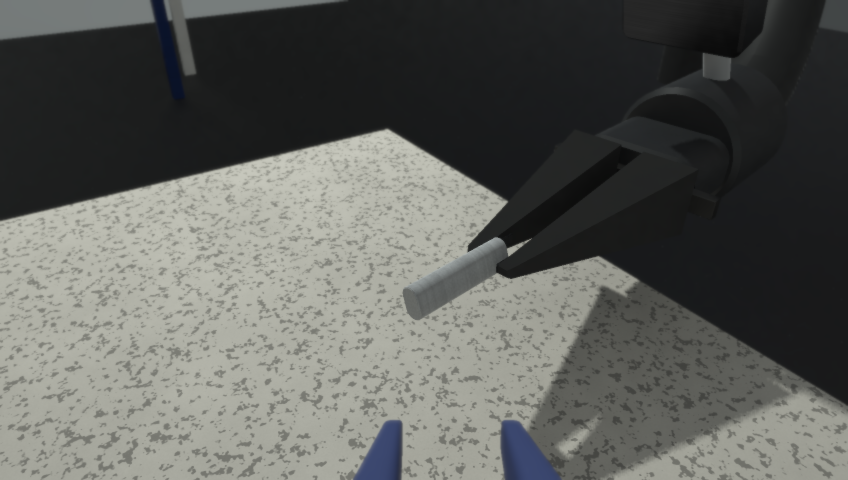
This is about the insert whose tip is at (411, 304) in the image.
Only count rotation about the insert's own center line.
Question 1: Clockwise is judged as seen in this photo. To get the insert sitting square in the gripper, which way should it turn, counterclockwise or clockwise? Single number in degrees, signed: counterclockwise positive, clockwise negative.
-18.4
